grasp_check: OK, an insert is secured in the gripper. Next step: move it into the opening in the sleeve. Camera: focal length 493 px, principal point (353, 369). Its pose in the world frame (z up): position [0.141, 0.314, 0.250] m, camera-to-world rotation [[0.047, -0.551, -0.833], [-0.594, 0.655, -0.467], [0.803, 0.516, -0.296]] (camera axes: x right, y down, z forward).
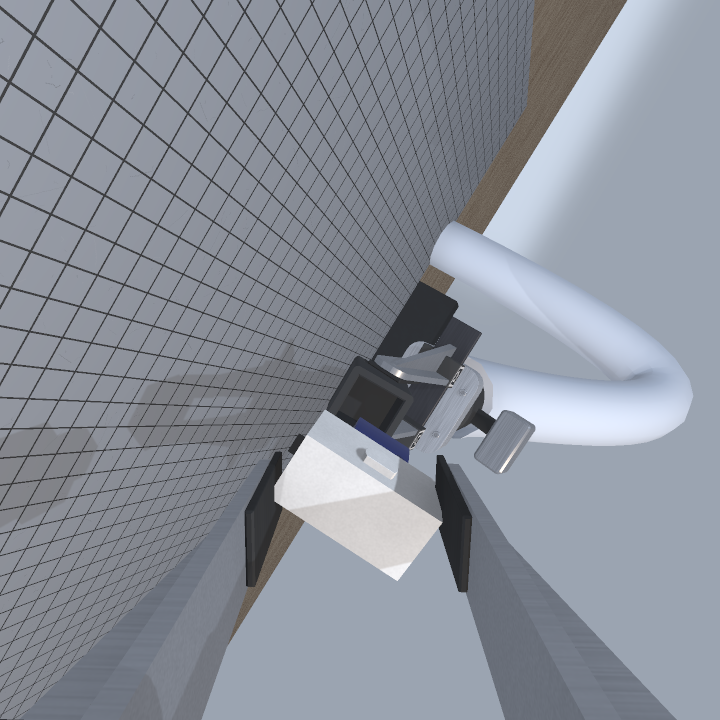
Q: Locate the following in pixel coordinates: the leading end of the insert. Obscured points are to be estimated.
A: (370, 452)

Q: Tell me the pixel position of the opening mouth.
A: (368, 410)

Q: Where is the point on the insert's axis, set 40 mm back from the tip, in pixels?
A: (353, 506)

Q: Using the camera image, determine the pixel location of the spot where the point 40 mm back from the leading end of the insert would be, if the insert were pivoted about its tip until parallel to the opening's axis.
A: (372, 503)

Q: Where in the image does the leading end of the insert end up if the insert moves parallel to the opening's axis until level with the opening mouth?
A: (368, 415)

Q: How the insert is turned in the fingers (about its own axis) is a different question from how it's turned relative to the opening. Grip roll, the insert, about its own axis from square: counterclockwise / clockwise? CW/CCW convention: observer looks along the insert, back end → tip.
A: clockwise

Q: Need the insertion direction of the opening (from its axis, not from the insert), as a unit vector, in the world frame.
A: [-0.72, -0.58, -0.37]

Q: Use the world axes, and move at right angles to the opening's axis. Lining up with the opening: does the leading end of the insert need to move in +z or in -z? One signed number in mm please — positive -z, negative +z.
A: 1.2

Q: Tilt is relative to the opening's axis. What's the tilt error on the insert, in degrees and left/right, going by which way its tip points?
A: 7.3° right

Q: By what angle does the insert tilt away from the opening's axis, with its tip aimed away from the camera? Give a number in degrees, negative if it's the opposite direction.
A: -1.4

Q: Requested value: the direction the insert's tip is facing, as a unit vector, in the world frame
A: [-0.69, -0.67, -0.28]

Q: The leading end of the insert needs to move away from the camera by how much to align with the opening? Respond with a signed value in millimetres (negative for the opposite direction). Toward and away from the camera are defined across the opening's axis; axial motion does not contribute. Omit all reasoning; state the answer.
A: -2.5

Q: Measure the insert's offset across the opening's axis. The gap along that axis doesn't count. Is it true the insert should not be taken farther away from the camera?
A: Yes
